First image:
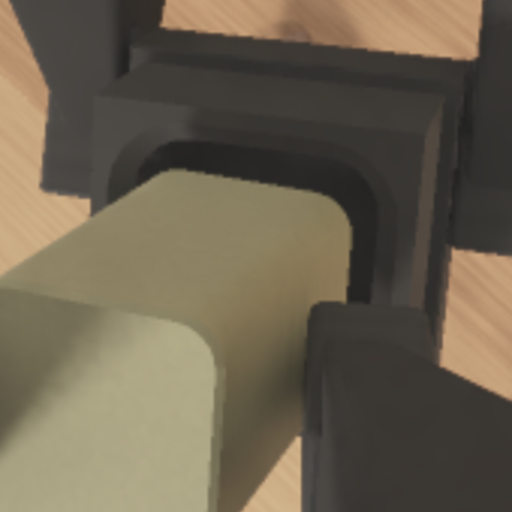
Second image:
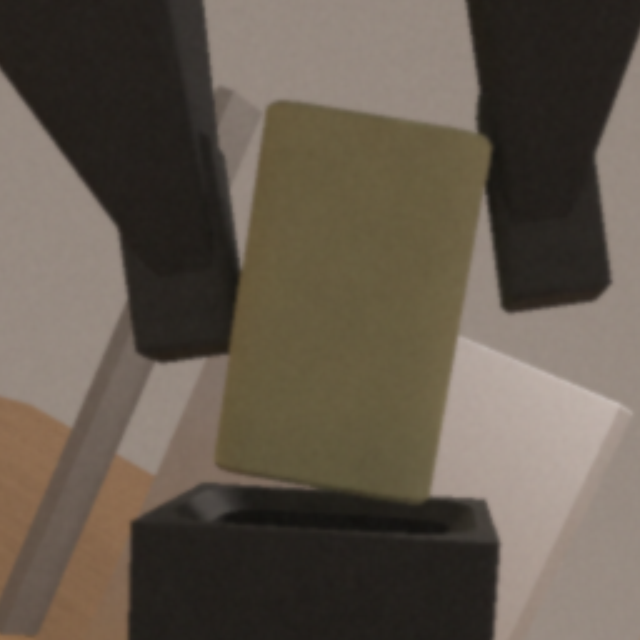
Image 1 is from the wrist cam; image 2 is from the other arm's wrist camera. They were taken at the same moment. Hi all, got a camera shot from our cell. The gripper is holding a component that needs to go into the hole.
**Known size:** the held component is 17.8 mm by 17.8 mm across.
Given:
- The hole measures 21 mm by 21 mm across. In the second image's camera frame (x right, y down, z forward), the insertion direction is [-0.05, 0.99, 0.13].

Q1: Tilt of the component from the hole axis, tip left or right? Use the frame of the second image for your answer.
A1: Left

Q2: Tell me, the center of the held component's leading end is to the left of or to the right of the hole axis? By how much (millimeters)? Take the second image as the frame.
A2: 0.5 mm left
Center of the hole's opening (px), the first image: (244, 274)
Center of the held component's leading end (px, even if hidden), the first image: (242, 283)
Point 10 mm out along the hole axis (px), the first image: (214, 317)
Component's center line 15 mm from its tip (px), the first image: (171, 349)
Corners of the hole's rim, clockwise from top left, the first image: (130, 138), (380, 169), (358, 409), (120, 369)
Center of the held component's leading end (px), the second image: (327, 477)
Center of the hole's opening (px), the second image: (331, 508)
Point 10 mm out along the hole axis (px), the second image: (336, 392)
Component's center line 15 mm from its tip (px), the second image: (355, 302)
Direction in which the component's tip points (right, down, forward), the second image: [-0.17, 0.98, 0.14]
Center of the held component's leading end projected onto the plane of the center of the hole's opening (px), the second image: (325, 508)
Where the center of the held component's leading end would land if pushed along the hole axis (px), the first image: (250, 272)
